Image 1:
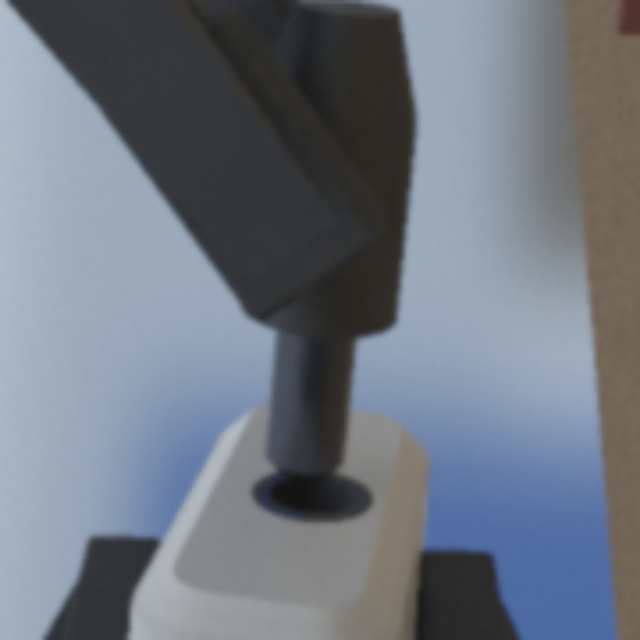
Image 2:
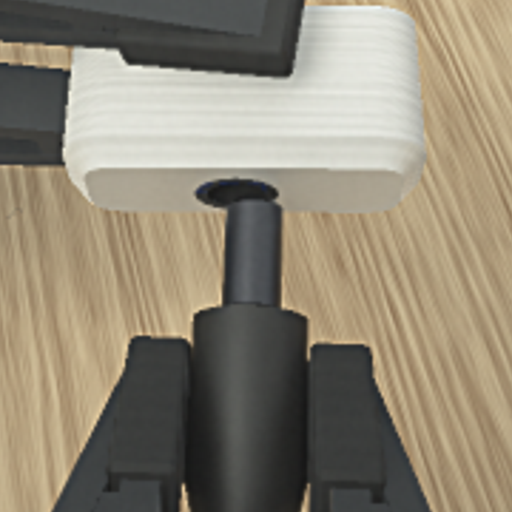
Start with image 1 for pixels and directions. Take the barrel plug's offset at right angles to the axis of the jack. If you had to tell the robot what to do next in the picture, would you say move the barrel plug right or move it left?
I'd say move it right.

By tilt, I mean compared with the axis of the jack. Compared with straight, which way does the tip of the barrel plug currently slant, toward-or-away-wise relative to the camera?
Away from the camera

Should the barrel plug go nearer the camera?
Yes

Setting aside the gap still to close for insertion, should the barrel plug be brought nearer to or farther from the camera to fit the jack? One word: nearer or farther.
nearer

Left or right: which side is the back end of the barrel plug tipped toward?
Right

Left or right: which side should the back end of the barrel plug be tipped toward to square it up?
Left

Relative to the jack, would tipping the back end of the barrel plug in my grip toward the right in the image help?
No
